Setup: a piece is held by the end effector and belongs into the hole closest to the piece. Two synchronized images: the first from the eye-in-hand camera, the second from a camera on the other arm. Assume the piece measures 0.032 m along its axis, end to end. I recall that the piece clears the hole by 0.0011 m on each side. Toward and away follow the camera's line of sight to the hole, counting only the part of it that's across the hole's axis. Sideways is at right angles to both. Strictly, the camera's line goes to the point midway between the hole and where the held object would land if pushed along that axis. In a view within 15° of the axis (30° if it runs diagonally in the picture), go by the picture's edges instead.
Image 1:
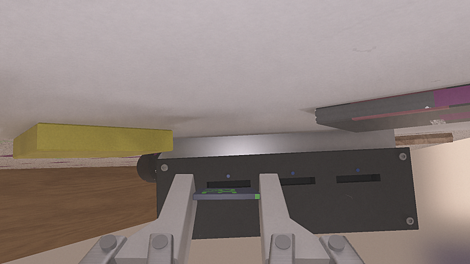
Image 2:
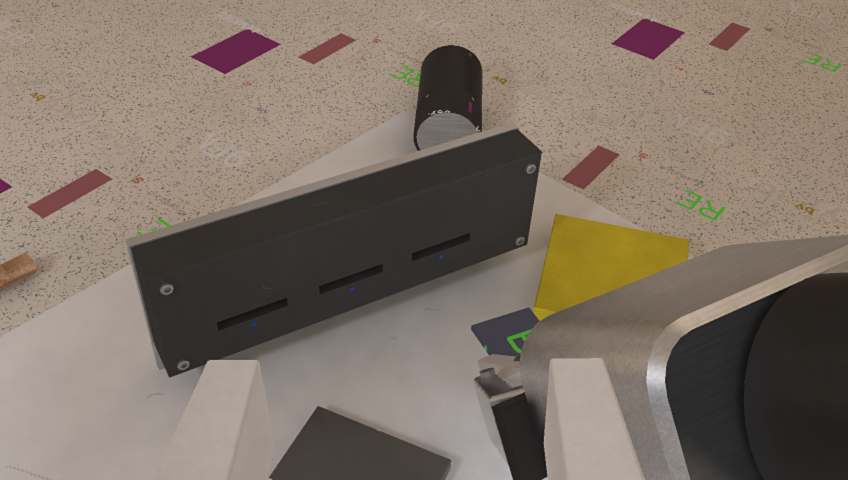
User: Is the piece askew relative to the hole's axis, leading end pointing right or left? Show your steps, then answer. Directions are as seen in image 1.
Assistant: Leading end at (225,190)
30 mm back along its center line: (226,196)
If it were straight, that would be at (221,196)
The difference has a component of 5.0 px right
At about 2.77 px/mm, that's 5.0 / 2.77 = 1.8 mm
Its back end leans asin(1.8 / 30) = 3° that way, so its leading end points left
=> Left
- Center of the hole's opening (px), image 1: (228,184)
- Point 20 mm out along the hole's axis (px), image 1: (227,186)
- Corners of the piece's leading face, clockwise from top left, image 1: (199,187), (251,187), (251,192), (199,192)
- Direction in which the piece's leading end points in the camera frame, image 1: [-0.04, 0.12, 0.99]
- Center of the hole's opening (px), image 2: (441,246)
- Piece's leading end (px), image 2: (500,317)
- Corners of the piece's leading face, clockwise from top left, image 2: (471,324), (528,306), (527,310), (470,329)
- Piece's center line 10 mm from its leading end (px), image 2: (514,336)
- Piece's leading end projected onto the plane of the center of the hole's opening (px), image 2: (440,247)
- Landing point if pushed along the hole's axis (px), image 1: (229,184)
